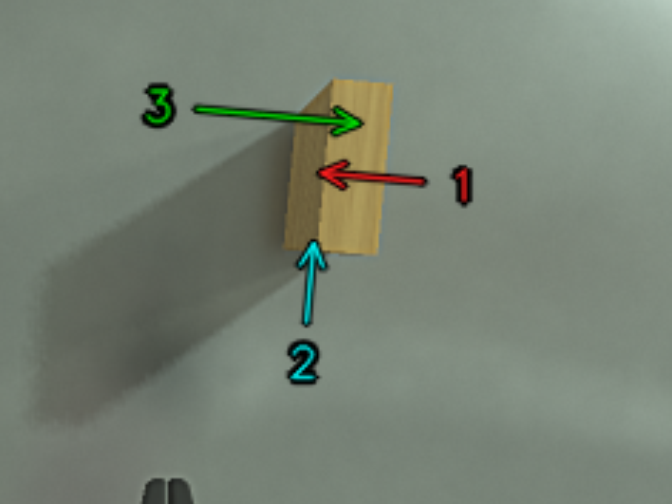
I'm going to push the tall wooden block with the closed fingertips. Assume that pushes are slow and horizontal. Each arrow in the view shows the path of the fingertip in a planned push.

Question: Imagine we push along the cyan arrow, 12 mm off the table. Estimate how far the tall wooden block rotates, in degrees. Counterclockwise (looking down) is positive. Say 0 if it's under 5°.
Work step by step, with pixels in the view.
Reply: The push goes from (306, 322) to (313, 243).
In the view, it goes mostly up.
The center of mass is at (331, 177). Projected to the push's height, it's at (318, 183).
The push's line passes through the center of mass.
Pushing up, through the center of mass, slides it with almost no turn.
Answer: 0
